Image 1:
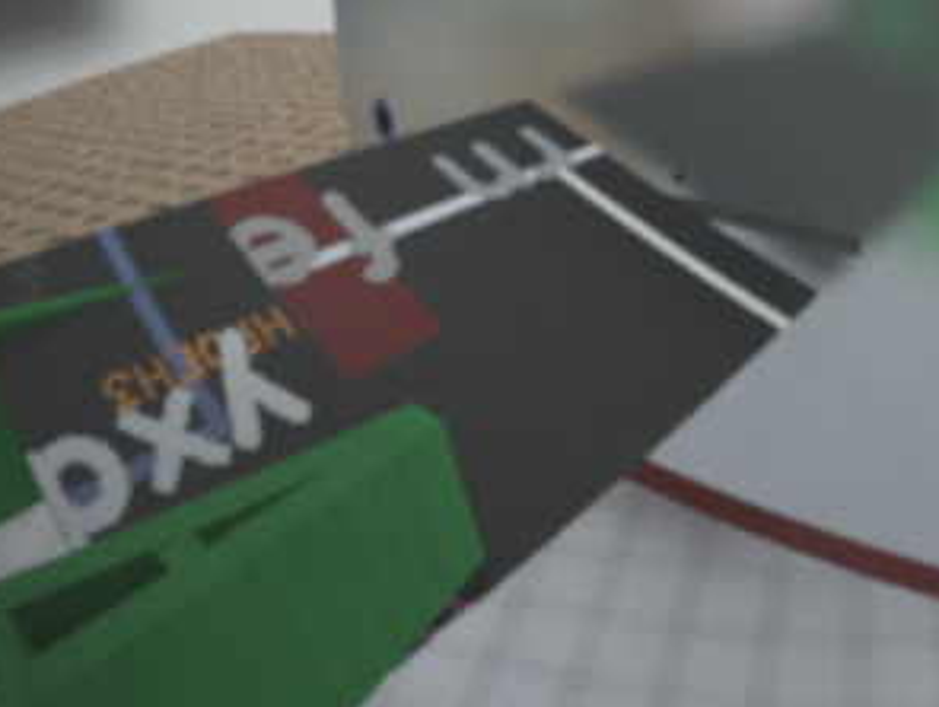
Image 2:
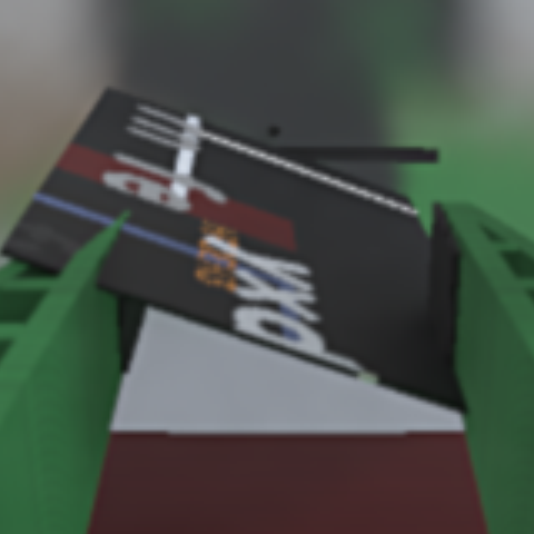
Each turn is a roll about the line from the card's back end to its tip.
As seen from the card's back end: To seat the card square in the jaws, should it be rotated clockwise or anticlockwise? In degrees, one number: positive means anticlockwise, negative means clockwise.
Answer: 21
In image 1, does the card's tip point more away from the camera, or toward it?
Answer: Away
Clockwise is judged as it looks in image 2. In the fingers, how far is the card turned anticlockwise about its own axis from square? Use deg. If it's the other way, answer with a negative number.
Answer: -21
